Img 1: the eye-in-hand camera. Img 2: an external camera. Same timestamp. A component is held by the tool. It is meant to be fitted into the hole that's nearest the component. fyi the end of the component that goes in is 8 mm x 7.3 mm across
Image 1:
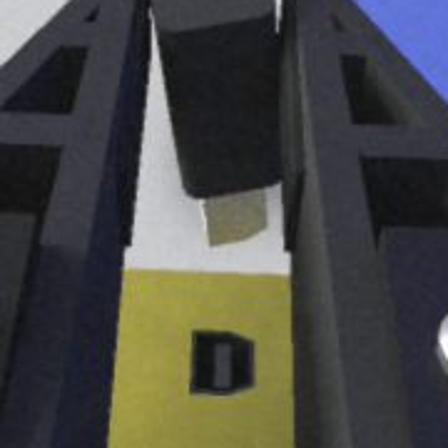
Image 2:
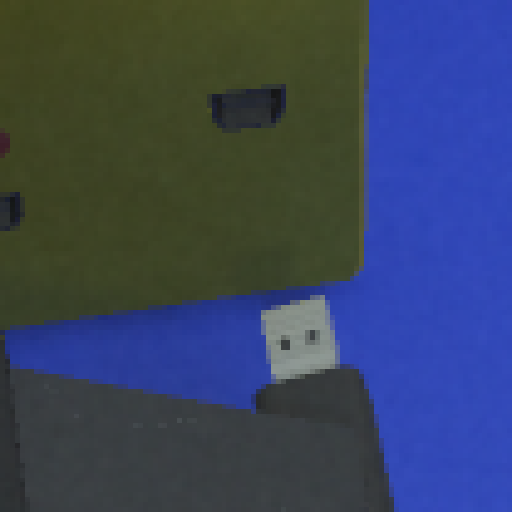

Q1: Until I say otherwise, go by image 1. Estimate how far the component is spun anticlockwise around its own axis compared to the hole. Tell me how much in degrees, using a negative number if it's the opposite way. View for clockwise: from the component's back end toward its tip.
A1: 11

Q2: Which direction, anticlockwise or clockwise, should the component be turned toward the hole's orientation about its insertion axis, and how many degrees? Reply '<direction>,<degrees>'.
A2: clockwise,11

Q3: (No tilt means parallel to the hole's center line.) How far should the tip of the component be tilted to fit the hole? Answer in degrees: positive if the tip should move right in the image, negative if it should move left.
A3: -6°

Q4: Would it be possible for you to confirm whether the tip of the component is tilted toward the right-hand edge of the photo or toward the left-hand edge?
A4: It is tilted toward the right-hand edge.

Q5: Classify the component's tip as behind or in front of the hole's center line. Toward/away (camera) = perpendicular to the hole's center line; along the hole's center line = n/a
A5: behind

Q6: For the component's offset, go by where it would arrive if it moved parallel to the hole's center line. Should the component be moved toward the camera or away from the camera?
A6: toward the camera
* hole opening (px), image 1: (222, 362)
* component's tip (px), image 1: (233, 216)
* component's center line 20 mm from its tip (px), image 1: (220, 99)
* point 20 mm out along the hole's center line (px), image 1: (227, 280)
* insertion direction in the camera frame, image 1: [-0.01, 0.75, 0.66]
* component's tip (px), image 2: (298, 318)
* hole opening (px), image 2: (248, 108)
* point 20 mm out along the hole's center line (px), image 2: (272, 240)
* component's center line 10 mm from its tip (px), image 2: (310, 384)
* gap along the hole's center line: 31 mm
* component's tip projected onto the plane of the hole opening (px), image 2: (259, 108)
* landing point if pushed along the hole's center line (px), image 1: (225, 352)
